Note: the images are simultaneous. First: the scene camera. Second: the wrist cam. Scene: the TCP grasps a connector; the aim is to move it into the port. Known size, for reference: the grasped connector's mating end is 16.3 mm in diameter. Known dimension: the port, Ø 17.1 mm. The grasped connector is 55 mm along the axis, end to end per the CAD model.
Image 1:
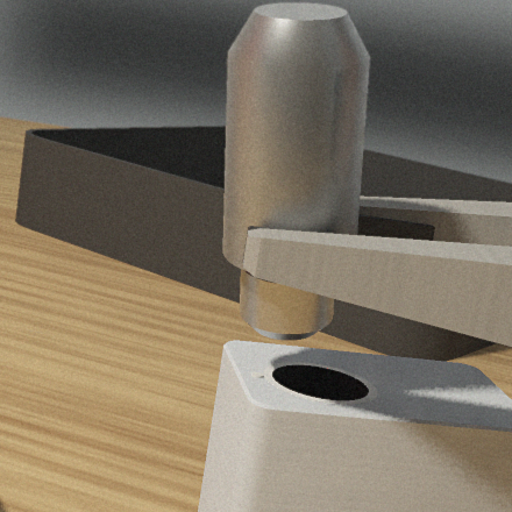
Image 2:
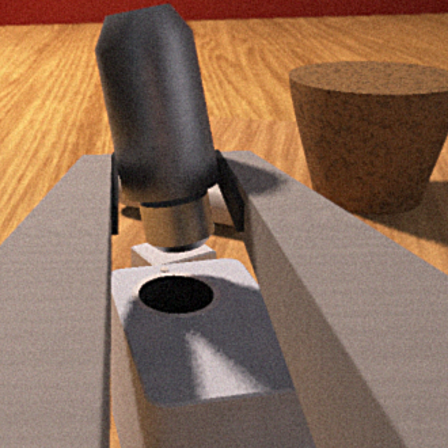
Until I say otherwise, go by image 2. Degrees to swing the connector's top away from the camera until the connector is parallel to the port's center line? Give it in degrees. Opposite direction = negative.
-6
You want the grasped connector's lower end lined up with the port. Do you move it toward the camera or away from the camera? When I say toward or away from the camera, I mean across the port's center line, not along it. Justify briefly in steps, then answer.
Image 2: tip at (181, 243), port at (175, 293)
Image 1: tip at (285, 325), port at (320, 382)
Let g be the gap along the axis, d the offset away from image 2's camera, and s the offset to the right in image 2
s ≈ 1.5 mm
In image 2 it looks 11.2 mm out along the axis: 0.87 g + 0.49 d = 11.2
In image 1 it looks -7.6 mm across the axis (right is positive): -1.0 d - 0.04 s = -7.6
Solving: g = 8.6 mm, d = 7.5 mm
So: Toward
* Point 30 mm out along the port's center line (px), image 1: (349, 216)
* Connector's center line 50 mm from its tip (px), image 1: (298, 44)
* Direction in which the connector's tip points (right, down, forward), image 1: [-0.01, 0.93, 0.36]
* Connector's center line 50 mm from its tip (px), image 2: (142, 33)
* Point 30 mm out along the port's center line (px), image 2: (174, 168)
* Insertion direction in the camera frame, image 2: [0.04, 0.97, 0.23]
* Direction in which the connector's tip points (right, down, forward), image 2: [0.19, 0.98, 0.11]
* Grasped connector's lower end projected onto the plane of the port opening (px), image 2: (182, 277)
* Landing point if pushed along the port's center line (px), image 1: (277, 372)
